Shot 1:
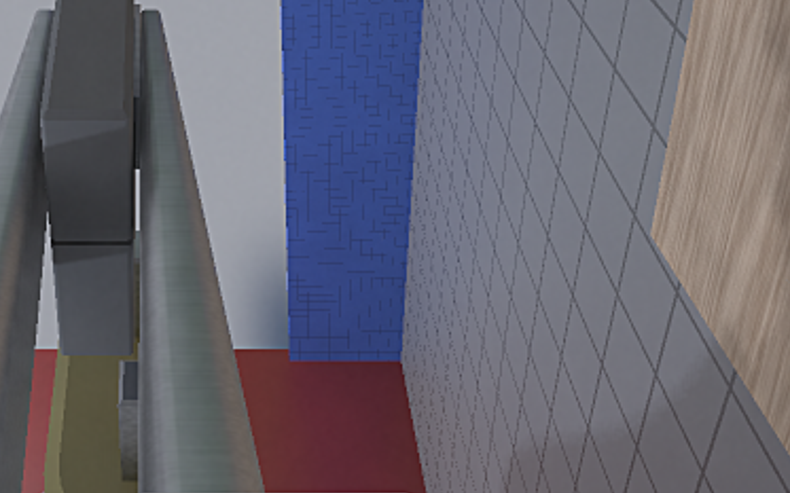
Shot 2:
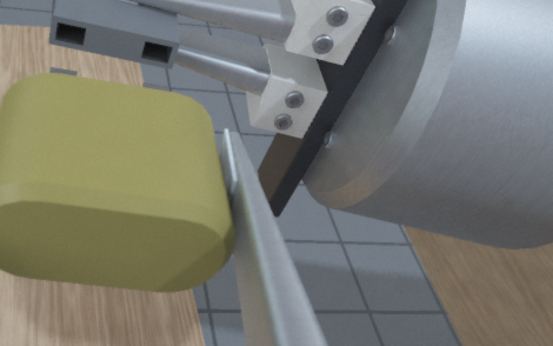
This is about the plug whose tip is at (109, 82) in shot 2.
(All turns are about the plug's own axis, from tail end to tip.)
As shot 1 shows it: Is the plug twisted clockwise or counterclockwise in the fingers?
Counterclockwise
